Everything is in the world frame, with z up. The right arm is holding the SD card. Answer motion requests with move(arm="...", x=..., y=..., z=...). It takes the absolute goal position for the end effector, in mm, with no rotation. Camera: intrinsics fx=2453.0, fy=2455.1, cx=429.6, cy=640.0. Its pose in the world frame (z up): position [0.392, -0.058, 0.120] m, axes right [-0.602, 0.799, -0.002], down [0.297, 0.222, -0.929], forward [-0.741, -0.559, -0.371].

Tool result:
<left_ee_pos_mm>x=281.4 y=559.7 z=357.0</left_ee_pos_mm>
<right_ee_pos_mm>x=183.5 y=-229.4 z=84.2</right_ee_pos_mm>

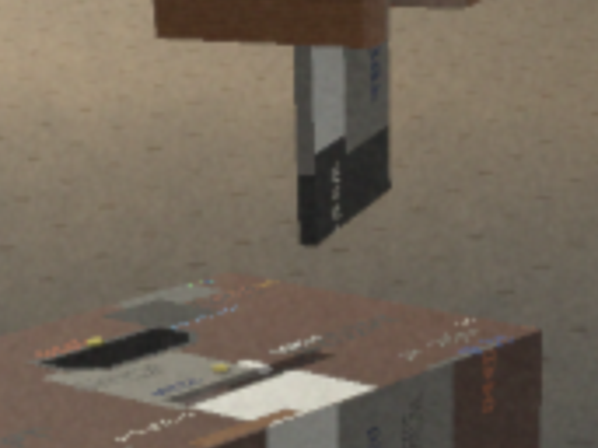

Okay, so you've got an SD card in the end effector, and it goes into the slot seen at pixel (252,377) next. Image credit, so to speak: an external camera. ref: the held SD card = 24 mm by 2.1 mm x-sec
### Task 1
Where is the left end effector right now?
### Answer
x=281.4 y=559.7 z=357.0
